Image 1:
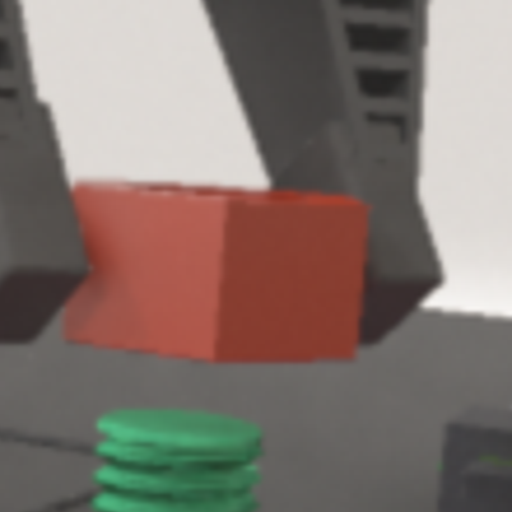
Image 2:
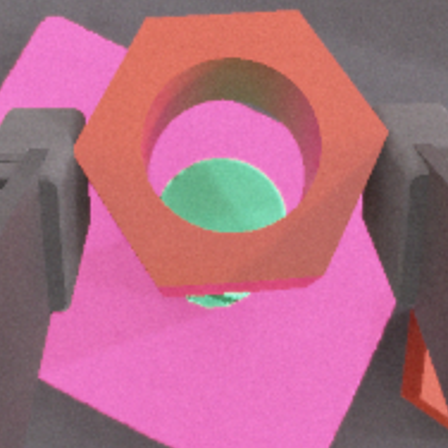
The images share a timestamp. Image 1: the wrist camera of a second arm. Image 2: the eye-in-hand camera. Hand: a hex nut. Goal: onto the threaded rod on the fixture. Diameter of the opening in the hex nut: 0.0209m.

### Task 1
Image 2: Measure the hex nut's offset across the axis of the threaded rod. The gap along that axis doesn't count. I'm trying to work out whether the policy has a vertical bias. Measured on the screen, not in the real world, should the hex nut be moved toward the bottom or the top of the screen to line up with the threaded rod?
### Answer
Bottom
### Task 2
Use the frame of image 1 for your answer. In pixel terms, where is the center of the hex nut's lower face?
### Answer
(204, 341)
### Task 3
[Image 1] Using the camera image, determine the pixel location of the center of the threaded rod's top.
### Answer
(181, 422)
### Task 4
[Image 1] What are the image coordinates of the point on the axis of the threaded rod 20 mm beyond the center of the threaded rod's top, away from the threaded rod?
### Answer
(194, 251)
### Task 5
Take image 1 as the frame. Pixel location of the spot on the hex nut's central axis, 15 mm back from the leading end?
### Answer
(214, 209)
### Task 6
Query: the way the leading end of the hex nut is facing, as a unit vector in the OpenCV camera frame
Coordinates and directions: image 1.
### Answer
[-0.07, 0.99, 0.13]
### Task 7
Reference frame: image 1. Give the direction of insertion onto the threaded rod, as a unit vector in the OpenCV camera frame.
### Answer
[-0.07, 0.99, 0.13]
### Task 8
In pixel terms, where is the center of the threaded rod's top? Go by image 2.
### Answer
(220, 221)
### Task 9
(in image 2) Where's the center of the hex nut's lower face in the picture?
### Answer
(226, 174)
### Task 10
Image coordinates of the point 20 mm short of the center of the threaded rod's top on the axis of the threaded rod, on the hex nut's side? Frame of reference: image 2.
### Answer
(225, 195)
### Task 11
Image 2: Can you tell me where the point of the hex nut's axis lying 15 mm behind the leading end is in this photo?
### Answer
(230, 147)
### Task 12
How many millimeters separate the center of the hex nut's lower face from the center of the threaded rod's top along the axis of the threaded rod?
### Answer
10.2 mm
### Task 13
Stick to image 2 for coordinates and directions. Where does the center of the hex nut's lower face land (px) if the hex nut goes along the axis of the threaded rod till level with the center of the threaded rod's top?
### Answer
(224, 189)
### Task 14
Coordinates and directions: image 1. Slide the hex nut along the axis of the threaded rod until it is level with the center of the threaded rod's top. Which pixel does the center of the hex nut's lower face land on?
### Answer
(197, 430)
